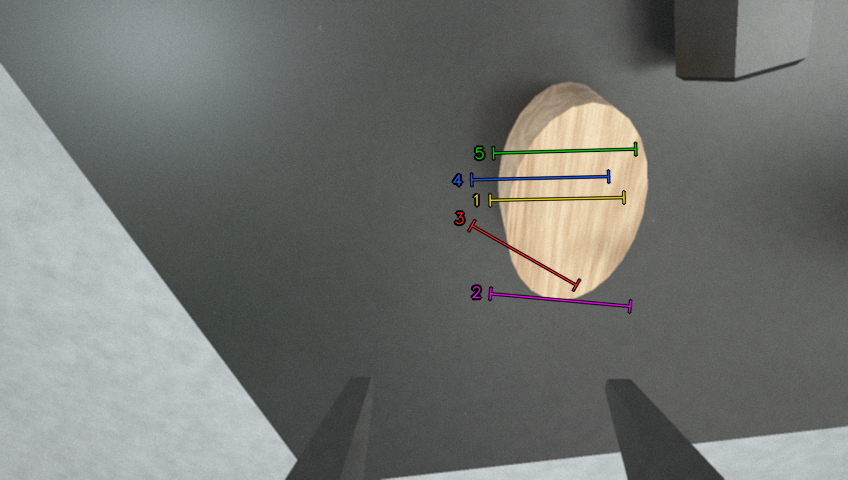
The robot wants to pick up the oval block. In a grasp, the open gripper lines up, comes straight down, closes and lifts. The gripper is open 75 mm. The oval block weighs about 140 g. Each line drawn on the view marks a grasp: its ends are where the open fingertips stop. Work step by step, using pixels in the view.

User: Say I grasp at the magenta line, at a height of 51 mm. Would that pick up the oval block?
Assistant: Open fingertips: [490, 293] and [630, 306]
Way in: clear.
Between the pads: nothing. They close 7 mm short of it.
Answer: No
